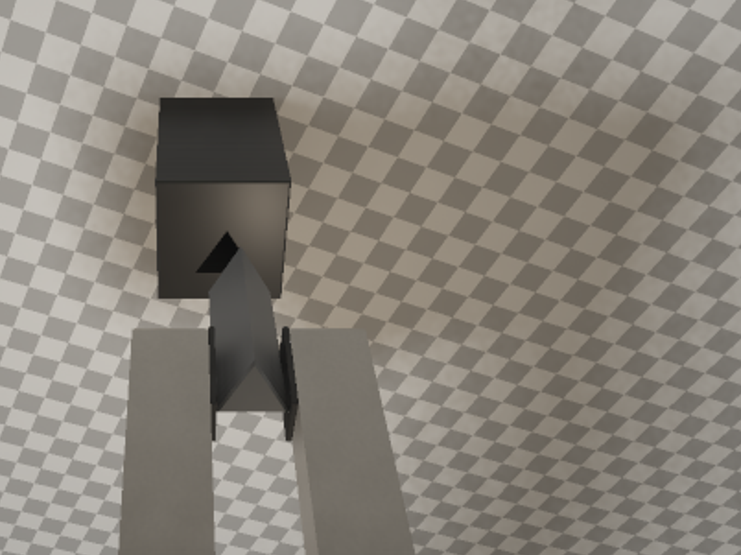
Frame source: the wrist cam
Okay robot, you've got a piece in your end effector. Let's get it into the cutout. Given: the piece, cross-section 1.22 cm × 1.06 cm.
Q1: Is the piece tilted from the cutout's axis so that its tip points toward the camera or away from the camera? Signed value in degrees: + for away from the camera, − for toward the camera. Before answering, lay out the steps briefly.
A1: If it were straight, the piece would be seen about 40° from end-on
It's seen about 34° from end-on
Its rear end leans 40 - 34 = 6° toward the camera, so its tip points away from the camera
=> 6
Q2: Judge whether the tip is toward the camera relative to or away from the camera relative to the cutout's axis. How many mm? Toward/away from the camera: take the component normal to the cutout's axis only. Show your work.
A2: Tip at (239, 275), cutout at (226, 258)
Gap along the axis ≈ 9.1 mm
Pushed straight in, it lands at (236, 247)
Its miss has a component of 10.8 px toward the camera
Scale that way ≈ 3.77 px/mm
Offset = 10.8 / 3.77 = 2.9 mm
=> toward, 2.9 mm
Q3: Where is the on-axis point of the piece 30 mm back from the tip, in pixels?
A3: (251, 378)
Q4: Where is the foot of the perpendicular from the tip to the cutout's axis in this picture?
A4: (228, 287)
